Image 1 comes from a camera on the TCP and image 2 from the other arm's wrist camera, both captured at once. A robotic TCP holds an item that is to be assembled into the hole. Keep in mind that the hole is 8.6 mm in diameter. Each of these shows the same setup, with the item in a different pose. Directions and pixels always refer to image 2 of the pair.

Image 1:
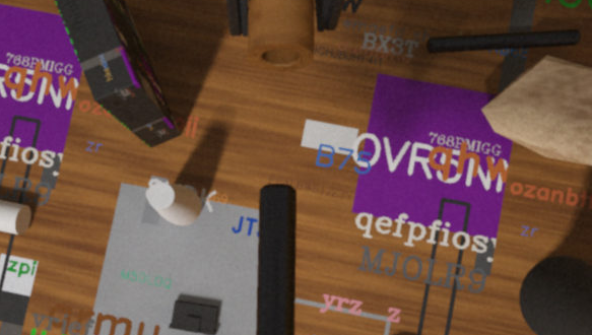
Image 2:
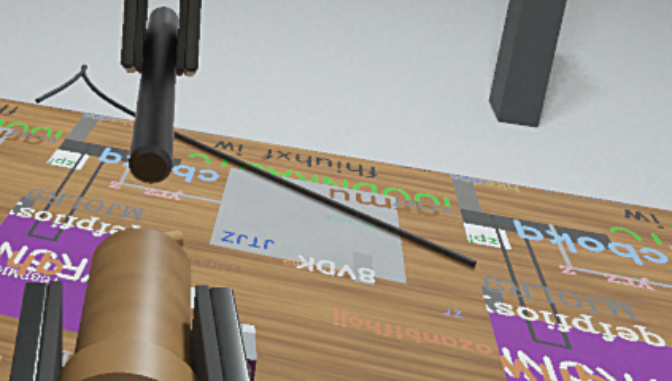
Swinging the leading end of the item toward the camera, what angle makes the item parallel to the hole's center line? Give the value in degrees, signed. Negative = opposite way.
0
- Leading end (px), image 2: x=150, y=167

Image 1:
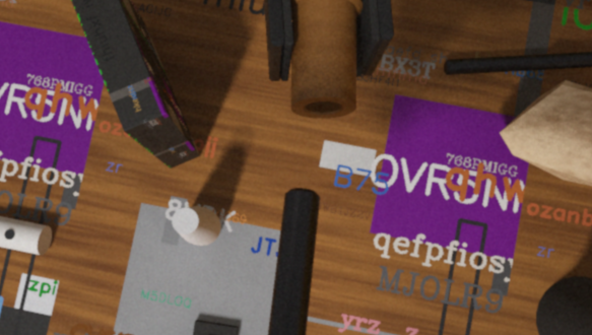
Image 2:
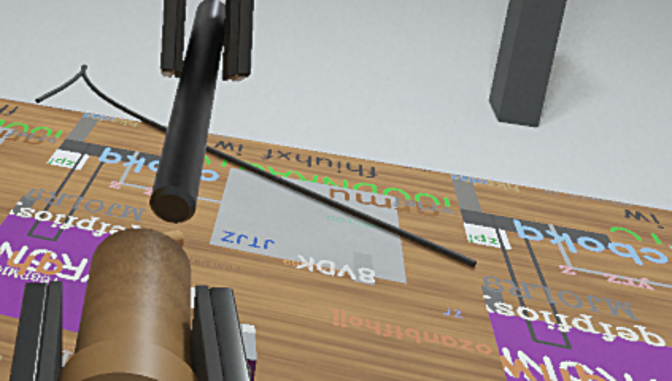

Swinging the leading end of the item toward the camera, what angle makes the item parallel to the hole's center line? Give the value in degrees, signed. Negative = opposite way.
7
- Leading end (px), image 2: x=171, y=208

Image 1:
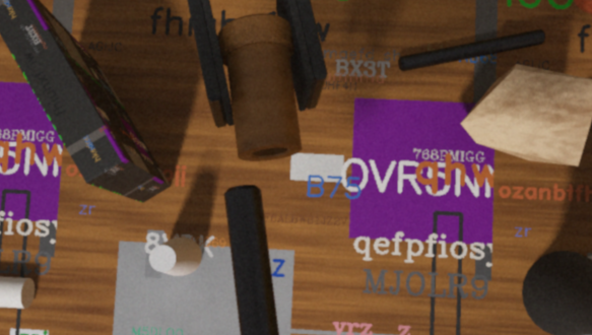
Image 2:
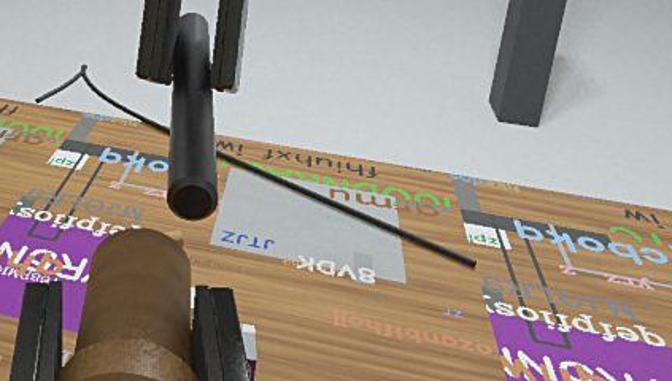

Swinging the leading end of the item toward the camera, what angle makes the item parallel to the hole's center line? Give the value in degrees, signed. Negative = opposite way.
0
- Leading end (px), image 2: x=192, y=202
